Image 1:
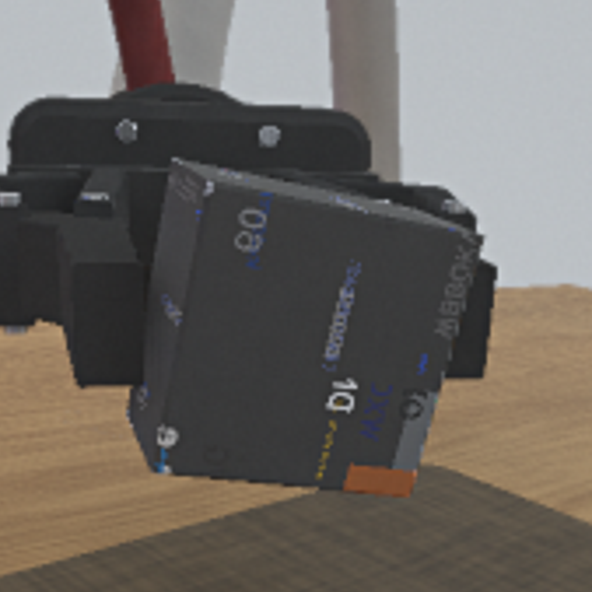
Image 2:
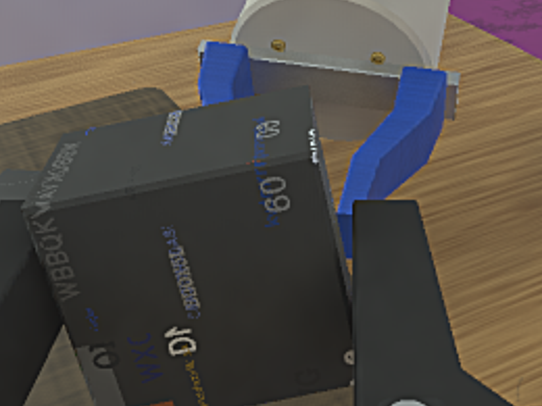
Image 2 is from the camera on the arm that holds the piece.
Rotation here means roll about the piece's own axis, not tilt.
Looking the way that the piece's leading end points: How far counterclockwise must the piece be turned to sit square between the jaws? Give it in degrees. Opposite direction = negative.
-10
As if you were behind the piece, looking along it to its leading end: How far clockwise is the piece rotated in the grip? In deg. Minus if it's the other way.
-10
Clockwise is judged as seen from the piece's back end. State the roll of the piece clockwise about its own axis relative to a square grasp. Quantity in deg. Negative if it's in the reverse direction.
-10
